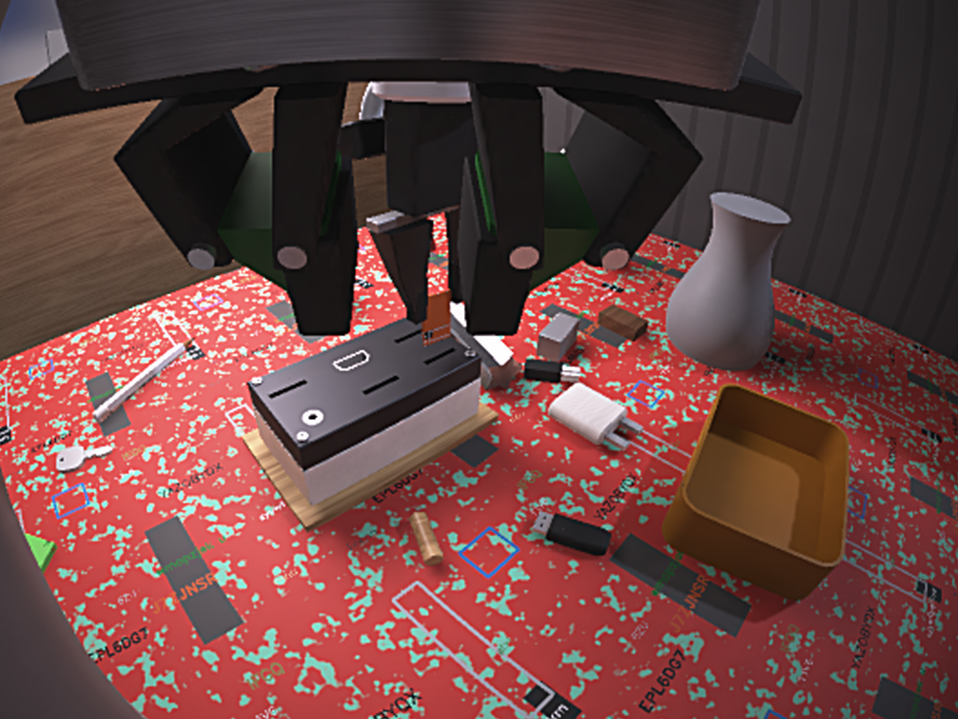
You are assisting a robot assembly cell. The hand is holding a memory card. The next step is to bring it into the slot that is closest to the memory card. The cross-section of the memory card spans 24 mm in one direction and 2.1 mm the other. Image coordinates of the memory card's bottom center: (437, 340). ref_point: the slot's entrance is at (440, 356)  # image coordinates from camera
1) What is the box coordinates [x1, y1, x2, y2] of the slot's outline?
[423, 347, 456, 365]
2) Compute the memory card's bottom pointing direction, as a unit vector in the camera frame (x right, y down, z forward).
[0.03, 0.95, 0.30]
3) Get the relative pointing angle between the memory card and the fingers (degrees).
12
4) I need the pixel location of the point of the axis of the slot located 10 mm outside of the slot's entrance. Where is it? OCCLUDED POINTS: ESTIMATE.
(440, 343)
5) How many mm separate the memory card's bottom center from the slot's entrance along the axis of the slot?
12.2 mm
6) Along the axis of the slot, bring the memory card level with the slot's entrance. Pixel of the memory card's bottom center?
(436, 356)
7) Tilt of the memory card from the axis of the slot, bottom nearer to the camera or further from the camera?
nearer
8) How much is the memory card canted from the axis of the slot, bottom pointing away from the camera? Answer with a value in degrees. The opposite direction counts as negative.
-12
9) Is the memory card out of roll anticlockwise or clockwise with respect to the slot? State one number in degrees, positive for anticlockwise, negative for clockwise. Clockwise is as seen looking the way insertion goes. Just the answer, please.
+4
